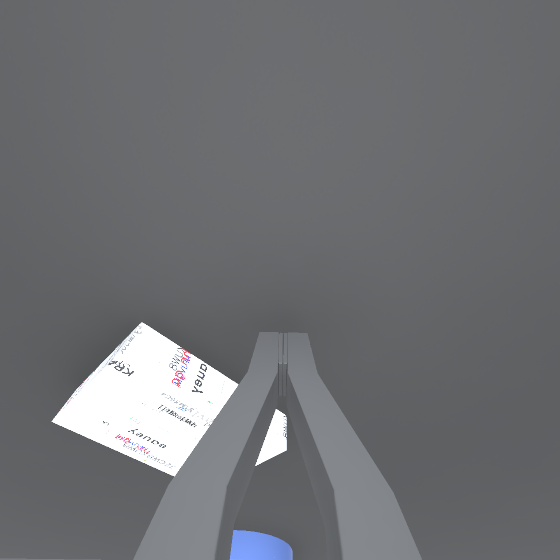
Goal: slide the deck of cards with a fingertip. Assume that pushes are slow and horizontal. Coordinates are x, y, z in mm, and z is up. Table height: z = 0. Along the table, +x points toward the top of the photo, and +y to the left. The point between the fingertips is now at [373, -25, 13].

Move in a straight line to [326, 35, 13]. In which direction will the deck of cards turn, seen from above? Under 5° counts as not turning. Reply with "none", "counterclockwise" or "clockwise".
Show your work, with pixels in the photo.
The push goes from [283, 348] to [151, 419].
In the photo, it goes mostly left.
The center of mass is at [178, 418]. Projected to the push's height, it's at [175, 426].
The push's line passes above the center of mass.
Pushing left, above the center of mass, turns it counterclockwise.
Answer: counterclockwise

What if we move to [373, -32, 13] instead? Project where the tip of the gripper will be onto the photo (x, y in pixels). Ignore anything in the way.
[301, 349]
